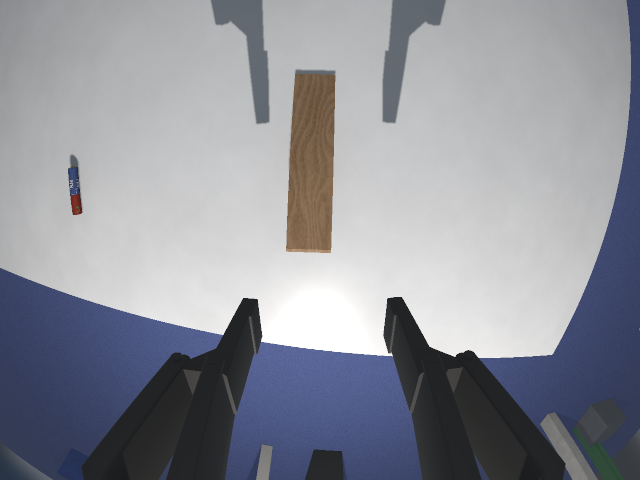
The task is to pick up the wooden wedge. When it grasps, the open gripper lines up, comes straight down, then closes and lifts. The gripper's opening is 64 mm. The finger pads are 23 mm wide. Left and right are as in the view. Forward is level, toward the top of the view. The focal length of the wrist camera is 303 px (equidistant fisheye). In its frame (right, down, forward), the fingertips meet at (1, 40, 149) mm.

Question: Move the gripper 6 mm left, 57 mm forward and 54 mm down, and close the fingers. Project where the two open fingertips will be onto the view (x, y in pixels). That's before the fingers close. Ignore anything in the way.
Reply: (260, 188) and (364, 187)

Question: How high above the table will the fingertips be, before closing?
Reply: 38 mm

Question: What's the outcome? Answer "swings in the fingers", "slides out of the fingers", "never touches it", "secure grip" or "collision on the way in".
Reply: never touches it

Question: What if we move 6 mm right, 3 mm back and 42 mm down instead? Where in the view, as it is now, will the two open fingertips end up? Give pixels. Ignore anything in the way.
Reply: (282, 285) and (382, 284)

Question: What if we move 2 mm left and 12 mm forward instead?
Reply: (254, 298) and (384, 297)

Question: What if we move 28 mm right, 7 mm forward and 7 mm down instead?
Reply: (315, 300) and (434, 297)

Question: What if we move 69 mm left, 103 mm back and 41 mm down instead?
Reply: (202, 385) and (275, 391)
